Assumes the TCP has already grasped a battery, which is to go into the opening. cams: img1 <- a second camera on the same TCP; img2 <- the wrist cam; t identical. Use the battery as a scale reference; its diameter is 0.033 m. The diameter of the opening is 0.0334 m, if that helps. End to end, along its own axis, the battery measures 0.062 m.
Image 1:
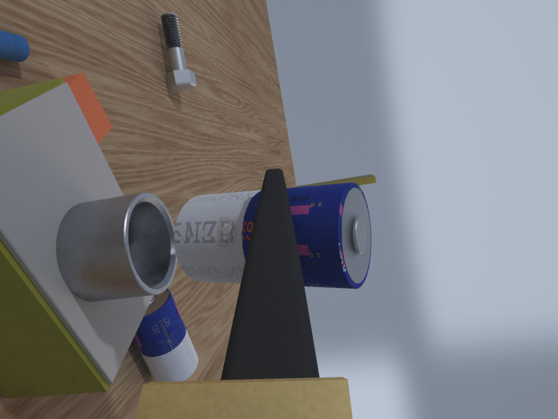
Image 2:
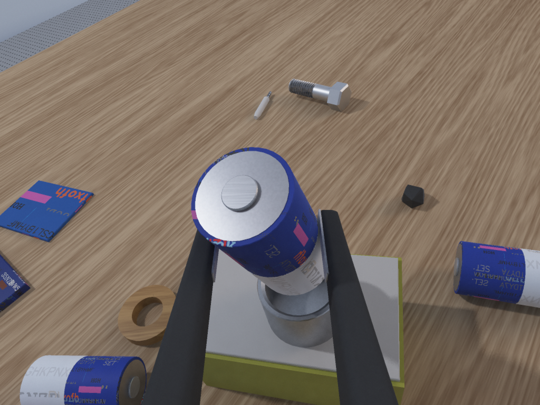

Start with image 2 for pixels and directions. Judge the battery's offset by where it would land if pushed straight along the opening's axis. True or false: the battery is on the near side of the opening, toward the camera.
True

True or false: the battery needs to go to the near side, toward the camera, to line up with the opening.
False

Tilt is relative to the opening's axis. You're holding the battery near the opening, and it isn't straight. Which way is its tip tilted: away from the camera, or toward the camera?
away

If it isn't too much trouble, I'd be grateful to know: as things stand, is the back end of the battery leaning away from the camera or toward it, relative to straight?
Toward

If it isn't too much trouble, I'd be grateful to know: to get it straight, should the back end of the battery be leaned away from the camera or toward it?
Away

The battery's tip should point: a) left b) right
a

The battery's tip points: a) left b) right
b
